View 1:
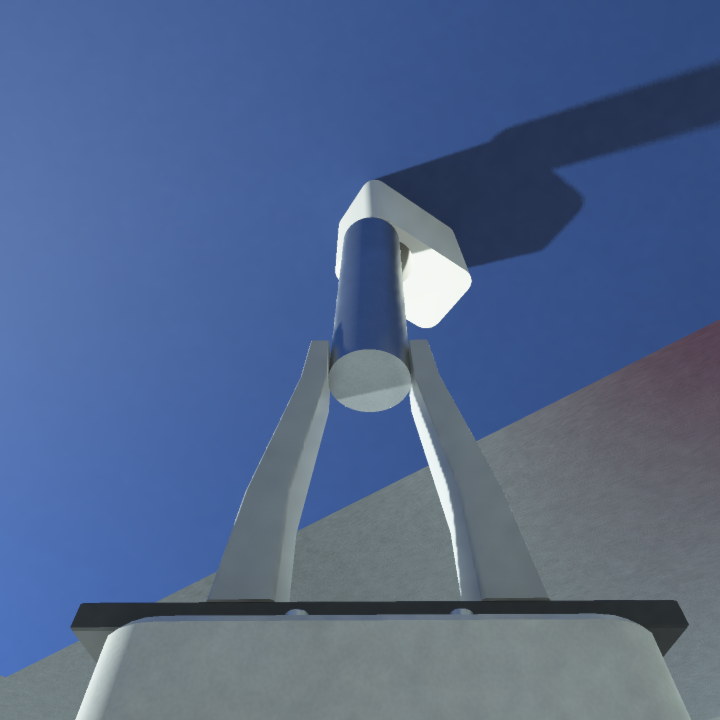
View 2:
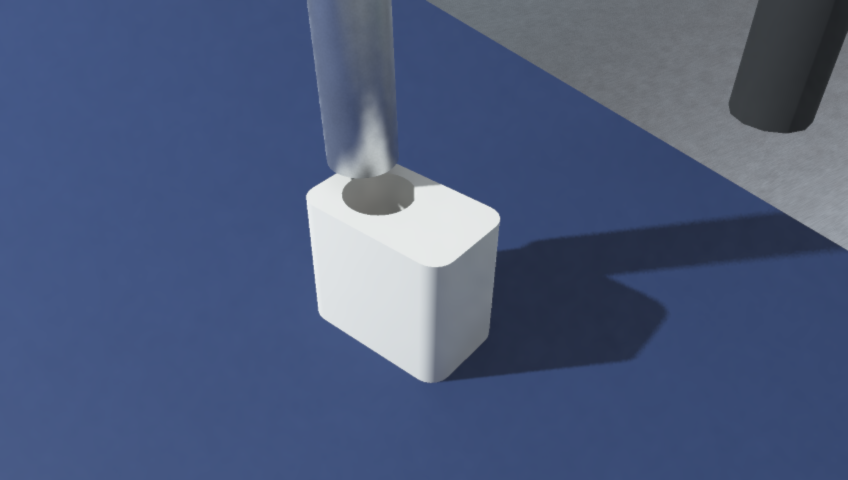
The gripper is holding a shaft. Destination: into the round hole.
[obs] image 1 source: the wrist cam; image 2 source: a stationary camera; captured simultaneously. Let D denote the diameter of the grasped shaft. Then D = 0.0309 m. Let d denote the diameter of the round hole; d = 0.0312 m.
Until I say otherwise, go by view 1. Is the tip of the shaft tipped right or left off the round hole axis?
Right
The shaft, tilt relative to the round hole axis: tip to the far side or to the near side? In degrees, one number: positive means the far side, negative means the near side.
-1.8
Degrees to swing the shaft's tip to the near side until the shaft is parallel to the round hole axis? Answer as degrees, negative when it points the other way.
-1.8
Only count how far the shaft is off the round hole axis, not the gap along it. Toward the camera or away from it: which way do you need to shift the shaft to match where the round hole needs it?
Away
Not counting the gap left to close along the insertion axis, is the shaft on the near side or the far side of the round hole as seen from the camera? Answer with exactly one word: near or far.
near
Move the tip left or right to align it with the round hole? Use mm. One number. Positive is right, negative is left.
8
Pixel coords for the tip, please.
(371, 244)
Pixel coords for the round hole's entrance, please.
(386, 264)
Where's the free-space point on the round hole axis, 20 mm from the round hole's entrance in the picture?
(388, 280)
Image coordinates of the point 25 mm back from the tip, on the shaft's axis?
(371, 266)
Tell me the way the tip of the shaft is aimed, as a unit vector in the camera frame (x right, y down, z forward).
[0.03, -0.63, 0.78]
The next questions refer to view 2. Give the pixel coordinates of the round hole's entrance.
(379, 193)
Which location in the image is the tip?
(363, 157)
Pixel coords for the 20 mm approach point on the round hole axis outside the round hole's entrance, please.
(377, 152)
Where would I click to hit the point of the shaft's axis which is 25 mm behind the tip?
(358, 106)
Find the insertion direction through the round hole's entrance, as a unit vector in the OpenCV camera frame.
[-0.01, 0.78, 0.63]
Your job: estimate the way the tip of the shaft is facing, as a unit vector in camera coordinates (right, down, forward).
[0.02, 0.76, 0.65]
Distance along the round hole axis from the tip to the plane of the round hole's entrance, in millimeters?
7 mm
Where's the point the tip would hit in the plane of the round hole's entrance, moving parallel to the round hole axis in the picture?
(363, 171)
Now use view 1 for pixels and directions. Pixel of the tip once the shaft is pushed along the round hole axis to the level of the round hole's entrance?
(371, 238)
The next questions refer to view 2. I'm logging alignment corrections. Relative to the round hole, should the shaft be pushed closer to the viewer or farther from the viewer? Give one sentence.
It should be pushed closer to the viewer.
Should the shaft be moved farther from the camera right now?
No
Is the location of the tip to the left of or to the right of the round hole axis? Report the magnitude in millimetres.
6 mm left
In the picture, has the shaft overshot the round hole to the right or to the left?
It has overshot to the left.
